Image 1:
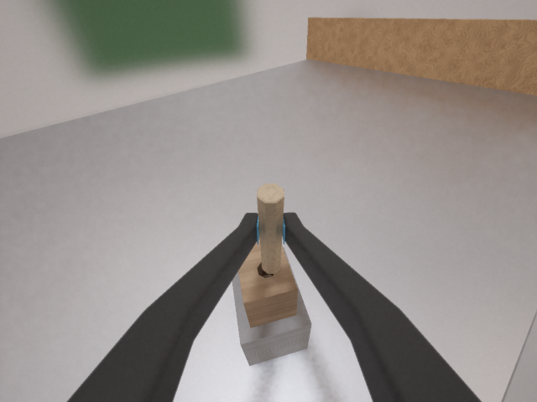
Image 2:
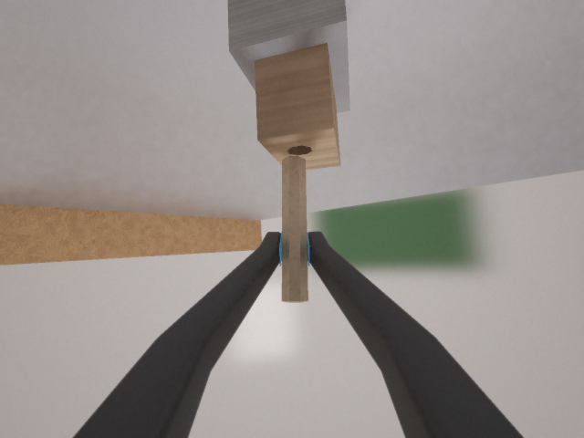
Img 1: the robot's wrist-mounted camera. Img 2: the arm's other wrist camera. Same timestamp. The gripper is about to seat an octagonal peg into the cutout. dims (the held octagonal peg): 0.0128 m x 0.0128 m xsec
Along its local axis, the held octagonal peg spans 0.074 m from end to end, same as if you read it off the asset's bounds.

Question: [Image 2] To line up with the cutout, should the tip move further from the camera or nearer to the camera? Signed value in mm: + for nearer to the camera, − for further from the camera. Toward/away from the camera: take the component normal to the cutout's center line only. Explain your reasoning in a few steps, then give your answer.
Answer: Image 2: tip at [293, 160], cutout at [299, 150]
Image 1: tip at [271, 265], cutout at [266, 269]
Let g be the gap along the axis, d the offset away from image 2's camera, and s the offset to the right in image 2
s ≈ -3.5 mm
In image 2 it looks 5.2 mm out along the axis: 0.93 g + 0.37 d = 5.2
In image 1 it looks 2.0 mm out along the axis: 0.53 g + 0.85 d + 0.07 s = 2.0
Solving: g = 6.0 mm, d = -1.1 mm
Answer: -1.1

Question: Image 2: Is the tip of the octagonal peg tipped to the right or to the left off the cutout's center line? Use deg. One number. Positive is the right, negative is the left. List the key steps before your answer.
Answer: Tip at [293, 160]
50 mm back along its center line: [294, 252]
If it were straight, that would be at [298, 252]
The difference has a component of 3.9 px to the left
At about 1.93 px/mm, that's 3.9 / 1.93 = 2.0 mm
Its rear end leans asin(2.0 / 50) = 2° that way, so its tip points to the right
Answer: 2

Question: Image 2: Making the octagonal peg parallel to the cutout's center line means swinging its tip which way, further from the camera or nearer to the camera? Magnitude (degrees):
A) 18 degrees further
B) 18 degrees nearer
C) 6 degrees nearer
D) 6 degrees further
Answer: C
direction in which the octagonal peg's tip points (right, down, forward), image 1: [0.01, 0.68, 0.74]
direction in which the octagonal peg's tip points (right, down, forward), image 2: [-0.01, -0.98, 0.20]
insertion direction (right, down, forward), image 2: [-0.05, -0.99, 0.11]
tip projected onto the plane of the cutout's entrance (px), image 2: [293, 150]
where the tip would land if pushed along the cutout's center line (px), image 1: [271, 270]
